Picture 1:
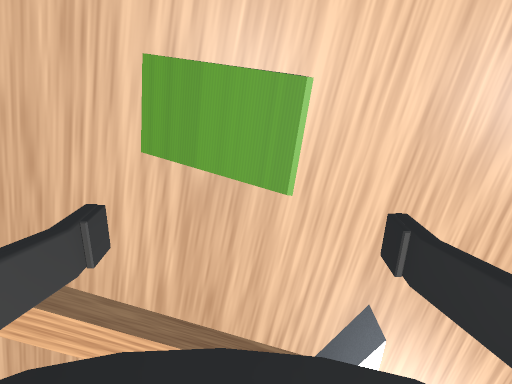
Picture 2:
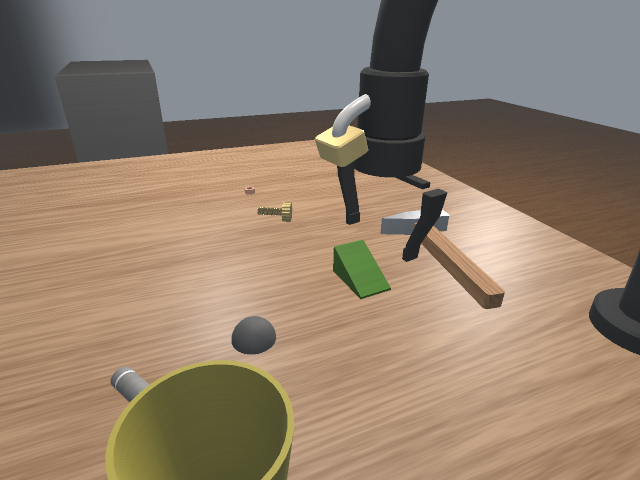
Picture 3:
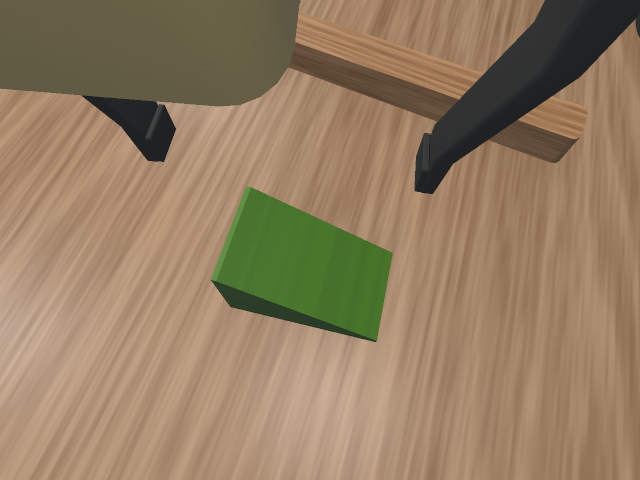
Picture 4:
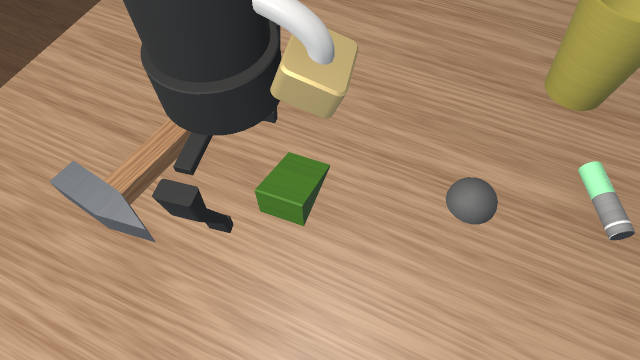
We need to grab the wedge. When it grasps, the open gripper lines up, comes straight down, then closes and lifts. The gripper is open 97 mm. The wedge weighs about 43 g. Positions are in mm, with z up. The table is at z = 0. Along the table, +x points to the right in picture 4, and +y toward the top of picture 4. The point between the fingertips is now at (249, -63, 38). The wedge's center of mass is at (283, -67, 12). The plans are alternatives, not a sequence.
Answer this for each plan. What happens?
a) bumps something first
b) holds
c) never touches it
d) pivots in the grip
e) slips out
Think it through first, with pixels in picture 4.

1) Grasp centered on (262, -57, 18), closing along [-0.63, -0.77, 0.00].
Open fingertips: (223, 216) and (303, 139)
Their height above the table: 18 mm
Way in: clear.
The fingers overlap it by 12 mm from their tips.
They meet a corner or a slope.
That's too steep for friction to hold.
Answer: e

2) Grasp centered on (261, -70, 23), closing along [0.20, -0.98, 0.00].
Open fingertips: (255, 138) and (271, 239)
Their height above the table: 23 mm
Way in: clear.
The fingers overlap it by 11 mm from their tips.
They meet a corner or a slope.
That's too steep for friction to hold.
Answer: e

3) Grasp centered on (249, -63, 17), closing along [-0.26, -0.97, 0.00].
Open fingertips: (228, 233) and (268, 136)
Their height above the table: 17 mm
Way in: clear.
Between the pads: nothing. They close 4 mm to the side of it.
Answer: c

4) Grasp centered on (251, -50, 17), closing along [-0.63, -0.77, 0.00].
Open fingertips: (211, 209) and (291, 133)
Their height above the table: 17 mm
Way in: clear.
Between the pads: nothing. They close 5 mm to the side of it.
Answer: c
